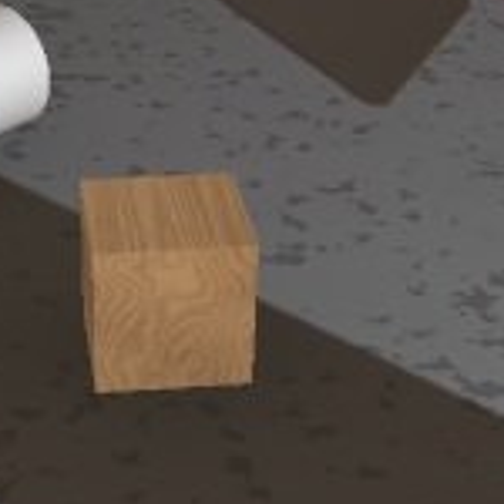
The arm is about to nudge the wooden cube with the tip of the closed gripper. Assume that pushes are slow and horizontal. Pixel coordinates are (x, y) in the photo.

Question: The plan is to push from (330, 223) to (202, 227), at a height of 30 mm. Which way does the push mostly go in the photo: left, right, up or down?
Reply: left

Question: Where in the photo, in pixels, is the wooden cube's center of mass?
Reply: (165, 280)

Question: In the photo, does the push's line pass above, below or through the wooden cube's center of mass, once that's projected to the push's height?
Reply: Through it

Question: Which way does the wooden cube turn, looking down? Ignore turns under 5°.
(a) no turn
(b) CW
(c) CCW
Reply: a
